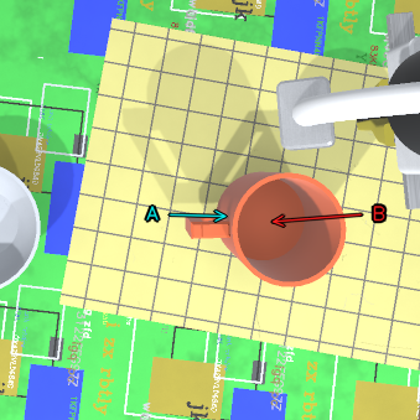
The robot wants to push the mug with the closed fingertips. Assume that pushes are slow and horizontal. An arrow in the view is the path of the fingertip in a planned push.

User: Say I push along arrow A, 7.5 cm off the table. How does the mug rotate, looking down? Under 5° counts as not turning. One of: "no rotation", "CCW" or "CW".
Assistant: no rotation
